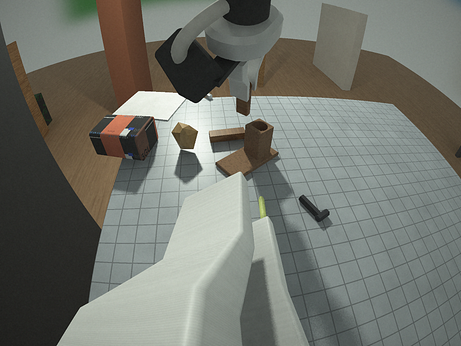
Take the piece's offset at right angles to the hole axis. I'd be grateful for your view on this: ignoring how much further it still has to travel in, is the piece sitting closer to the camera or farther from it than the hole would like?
farther
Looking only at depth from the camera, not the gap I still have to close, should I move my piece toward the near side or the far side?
Toward the near side.
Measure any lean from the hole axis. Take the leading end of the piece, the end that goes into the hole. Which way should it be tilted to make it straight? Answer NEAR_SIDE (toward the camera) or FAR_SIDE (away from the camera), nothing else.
NEAR_SIDE
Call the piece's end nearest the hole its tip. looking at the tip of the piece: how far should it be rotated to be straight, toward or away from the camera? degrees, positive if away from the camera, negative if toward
-25°
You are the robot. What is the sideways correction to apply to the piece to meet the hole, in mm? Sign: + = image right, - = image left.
+23.2 mm
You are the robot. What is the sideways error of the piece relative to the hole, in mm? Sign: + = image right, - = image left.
-23.2 mm
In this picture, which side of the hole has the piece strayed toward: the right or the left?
It has strayed toward the left.
